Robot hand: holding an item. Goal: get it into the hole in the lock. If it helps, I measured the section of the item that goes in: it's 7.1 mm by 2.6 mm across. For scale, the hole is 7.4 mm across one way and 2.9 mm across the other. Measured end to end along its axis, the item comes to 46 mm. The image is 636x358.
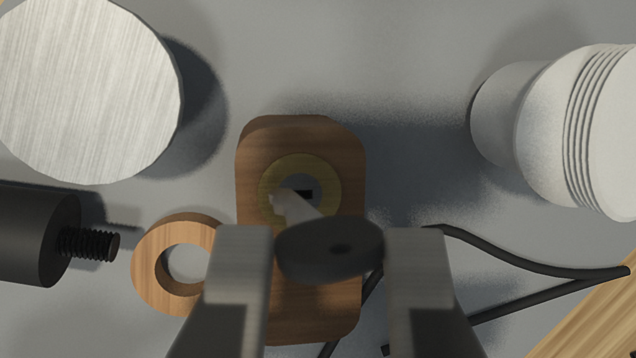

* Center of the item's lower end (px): (275, 193)
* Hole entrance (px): (299, 194)
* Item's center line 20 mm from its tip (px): (299, 217)
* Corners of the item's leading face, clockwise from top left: (270, 189), (278, 187), (279, 197), (271, 199)
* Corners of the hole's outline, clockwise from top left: (286, 190), (312, 189), (312, 199), (287, 200)
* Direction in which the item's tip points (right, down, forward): [-0.36, -0.22, 0.91]
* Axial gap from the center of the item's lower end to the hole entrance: 10 mm
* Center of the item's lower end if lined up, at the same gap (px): (303, 205)
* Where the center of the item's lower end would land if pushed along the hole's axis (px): (273, 183)
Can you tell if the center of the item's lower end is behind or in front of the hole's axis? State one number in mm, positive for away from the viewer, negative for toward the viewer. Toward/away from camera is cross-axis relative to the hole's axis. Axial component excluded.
-5
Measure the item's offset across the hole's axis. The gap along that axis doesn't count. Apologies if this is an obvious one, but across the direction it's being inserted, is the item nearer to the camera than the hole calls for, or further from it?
nearer
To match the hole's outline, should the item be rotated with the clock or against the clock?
with
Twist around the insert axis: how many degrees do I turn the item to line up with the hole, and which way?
8°, clockwise
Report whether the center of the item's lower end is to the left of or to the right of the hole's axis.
Left
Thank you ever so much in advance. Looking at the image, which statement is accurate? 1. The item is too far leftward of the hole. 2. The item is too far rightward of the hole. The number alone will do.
1
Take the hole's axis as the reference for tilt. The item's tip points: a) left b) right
a
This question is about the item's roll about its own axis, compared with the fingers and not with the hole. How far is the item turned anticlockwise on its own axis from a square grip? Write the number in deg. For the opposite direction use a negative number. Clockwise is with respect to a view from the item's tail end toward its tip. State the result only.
8
